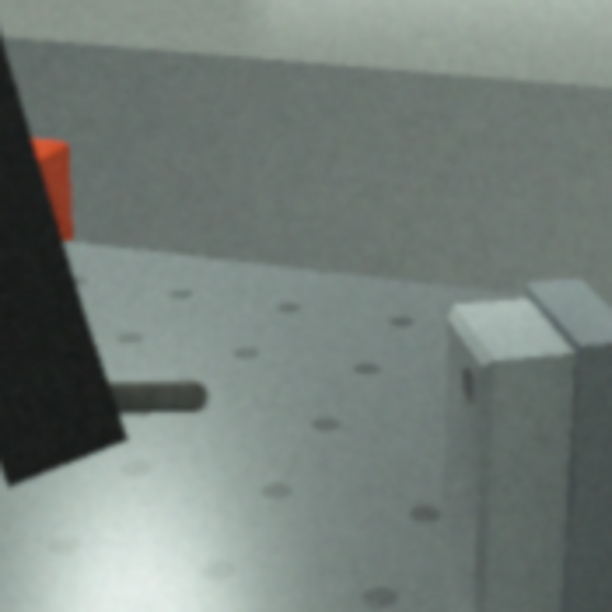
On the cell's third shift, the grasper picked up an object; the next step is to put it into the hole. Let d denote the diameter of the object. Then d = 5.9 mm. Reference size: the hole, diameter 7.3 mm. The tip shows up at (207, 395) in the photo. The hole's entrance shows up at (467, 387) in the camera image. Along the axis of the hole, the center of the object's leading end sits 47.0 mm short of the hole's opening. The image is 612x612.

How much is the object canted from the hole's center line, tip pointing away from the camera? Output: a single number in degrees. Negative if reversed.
-9.5

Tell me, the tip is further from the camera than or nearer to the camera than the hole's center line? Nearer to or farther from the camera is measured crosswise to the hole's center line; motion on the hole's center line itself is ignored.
further

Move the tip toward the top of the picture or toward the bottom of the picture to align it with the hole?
down

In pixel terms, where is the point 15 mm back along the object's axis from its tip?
(124, 397)

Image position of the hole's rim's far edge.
(462, 387)

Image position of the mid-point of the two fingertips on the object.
(55, 424)

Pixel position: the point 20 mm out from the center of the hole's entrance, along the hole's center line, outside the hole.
(362, 397)

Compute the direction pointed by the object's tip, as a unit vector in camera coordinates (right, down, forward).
[1.00, -0.01, 0.09]

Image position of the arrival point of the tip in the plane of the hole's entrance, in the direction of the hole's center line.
(454, 373)
